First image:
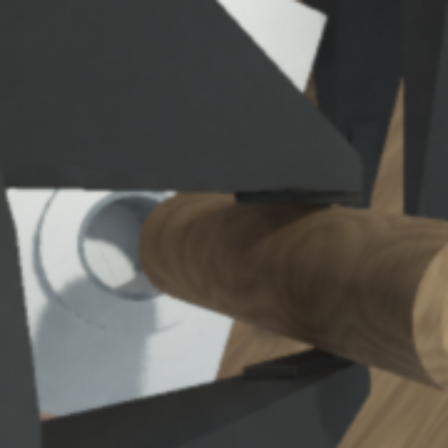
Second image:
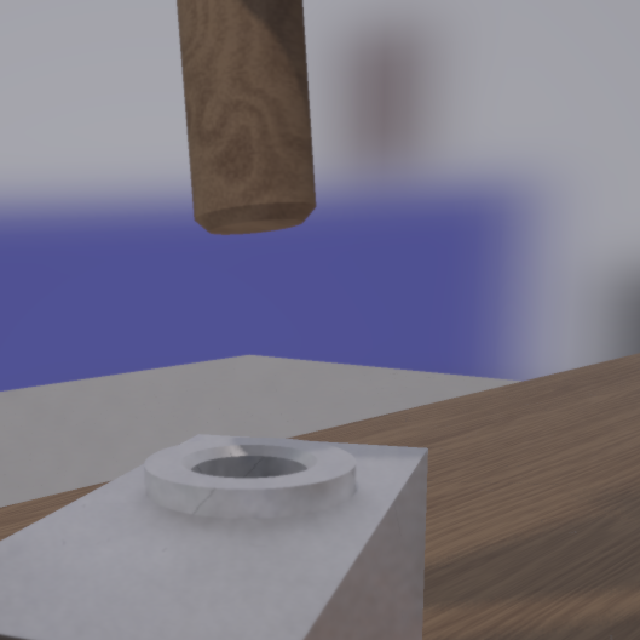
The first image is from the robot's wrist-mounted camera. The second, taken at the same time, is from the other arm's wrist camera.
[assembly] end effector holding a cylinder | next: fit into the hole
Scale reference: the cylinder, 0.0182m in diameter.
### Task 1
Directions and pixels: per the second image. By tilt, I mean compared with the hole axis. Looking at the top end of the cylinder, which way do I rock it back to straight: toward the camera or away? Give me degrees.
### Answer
Toward the camera, 5.8°
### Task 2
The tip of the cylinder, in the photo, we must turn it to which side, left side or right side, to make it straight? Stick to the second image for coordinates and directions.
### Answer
left
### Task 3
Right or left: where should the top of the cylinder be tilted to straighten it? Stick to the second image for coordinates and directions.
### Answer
right
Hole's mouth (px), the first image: x=139, y=243
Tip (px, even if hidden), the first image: x=192, y=244
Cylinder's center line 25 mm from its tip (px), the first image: x=261, y=260
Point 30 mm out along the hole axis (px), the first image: x=191, y=242
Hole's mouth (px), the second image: x=248, y=460
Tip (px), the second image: x=255, y=227
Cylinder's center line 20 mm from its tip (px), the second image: x=245, y=88
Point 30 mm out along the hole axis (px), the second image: x=245, y=266
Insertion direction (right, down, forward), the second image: [0.04, 0.98, 0.21]
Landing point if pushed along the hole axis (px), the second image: x=258, y=459
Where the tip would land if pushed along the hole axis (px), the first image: x=130, y=246
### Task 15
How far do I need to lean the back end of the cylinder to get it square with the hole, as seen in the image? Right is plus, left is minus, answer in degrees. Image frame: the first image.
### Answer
-3.7°
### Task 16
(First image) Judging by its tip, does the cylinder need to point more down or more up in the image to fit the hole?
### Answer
down
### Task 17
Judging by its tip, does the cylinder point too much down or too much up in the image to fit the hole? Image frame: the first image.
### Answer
up
